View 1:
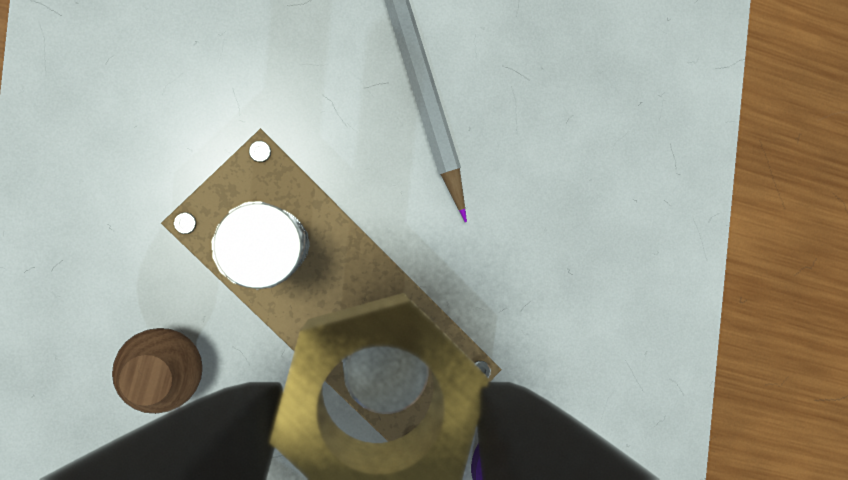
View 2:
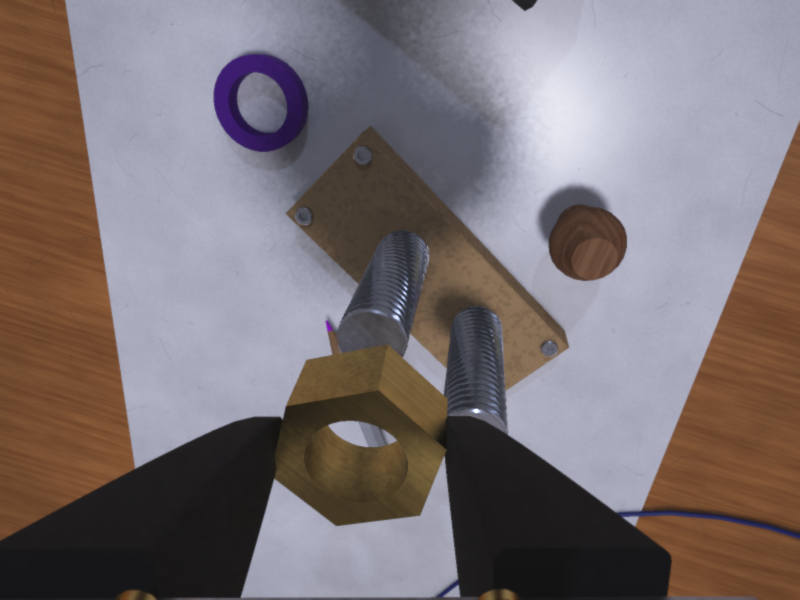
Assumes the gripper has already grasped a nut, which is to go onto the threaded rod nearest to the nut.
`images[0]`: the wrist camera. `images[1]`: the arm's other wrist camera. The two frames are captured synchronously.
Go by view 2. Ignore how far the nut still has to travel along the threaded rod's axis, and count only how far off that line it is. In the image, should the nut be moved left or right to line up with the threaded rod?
Left
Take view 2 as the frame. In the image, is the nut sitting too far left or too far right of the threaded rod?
Right
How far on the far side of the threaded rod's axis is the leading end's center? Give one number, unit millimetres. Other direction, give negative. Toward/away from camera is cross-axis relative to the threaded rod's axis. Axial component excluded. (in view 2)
+1.2
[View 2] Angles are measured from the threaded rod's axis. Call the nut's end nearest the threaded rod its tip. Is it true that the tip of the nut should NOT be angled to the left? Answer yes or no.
yes
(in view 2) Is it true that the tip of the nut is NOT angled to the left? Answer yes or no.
no
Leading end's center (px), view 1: x=378, y=387
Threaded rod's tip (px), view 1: x=387, y=372
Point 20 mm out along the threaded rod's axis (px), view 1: x=396, y=392
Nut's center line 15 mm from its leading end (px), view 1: x=380, y=407
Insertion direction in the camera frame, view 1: [-0.15, 0.00, 0.99]
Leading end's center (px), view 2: x=367, y=410
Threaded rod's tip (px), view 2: x=370, y=342
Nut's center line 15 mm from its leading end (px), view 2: x=357, y=456
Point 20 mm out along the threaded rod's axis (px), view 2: x=354, y=384
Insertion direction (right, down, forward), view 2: [0.14, -0.43, 0.89]
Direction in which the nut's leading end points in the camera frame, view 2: [0.09, -0.44, 0.90]
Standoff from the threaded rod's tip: 26.3 mm
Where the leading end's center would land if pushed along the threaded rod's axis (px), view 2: x=386, y=351
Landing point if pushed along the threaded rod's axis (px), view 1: x=369, y=362
